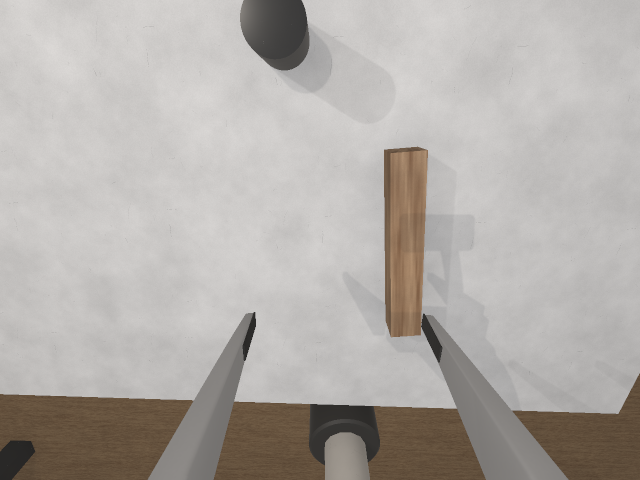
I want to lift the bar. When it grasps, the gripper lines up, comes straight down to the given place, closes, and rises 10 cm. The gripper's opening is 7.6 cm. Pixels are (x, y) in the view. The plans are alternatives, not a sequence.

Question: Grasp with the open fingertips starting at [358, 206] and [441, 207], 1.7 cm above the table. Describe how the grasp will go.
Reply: It's held firmly, and lifts cleanly.

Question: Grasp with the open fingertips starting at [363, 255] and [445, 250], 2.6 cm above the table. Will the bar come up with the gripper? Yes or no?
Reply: Yes

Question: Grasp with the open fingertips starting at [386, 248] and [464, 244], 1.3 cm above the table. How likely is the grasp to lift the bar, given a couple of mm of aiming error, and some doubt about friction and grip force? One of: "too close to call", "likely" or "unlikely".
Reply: too close to call

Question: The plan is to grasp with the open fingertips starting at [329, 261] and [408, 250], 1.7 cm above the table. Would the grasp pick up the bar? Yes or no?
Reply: No

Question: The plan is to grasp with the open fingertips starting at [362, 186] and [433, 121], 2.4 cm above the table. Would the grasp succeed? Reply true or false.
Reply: false

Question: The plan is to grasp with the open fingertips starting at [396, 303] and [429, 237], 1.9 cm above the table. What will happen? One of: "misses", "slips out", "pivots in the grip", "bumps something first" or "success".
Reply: bumps something first

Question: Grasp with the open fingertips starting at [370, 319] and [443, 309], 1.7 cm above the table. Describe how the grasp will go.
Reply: It's held firmly, and lifts cleanly.

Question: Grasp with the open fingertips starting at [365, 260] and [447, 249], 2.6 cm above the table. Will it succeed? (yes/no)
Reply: yes

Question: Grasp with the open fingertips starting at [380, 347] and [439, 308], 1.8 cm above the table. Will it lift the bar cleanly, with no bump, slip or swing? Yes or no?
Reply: No

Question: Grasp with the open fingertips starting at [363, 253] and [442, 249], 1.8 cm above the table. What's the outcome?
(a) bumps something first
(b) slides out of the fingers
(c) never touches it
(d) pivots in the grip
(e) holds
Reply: e
